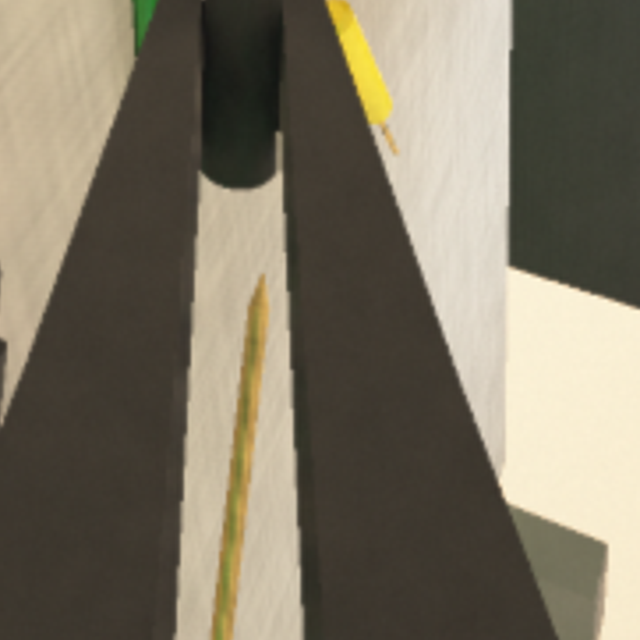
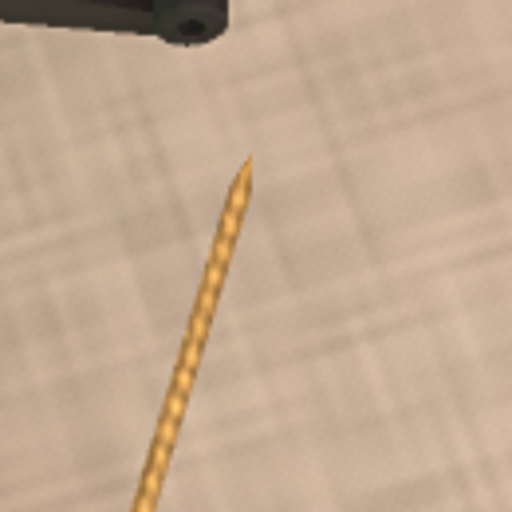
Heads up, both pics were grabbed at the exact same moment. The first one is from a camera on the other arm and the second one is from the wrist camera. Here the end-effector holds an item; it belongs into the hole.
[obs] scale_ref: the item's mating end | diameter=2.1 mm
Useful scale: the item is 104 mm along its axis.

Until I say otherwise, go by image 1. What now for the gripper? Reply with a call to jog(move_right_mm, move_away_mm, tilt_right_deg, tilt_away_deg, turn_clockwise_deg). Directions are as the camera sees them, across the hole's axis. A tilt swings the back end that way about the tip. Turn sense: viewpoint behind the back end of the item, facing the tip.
jog(-2.6, -4.5, 5, 16, 0)

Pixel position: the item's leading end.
(262, 273)

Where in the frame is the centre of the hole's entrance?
(238, 171)

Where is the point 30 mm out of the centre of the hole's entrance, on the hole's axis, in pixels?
(229, 465)

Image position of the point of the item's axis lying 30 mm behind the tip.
(224, 609)

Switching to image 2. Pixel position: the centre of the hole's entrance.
(190, 29)

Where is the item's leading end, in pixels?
(250, 156)

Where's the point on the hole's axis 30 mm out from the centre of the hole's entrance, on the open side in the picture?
(195, 339)

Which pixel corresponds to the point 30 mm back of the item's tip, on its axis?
(156, 464)

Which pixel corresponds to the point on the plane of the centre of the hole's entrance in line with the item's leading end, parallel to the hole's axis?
(247, 24)

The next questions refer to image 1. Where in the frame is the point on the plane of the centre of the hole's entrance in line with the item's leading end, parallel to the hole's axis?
(267, 147)
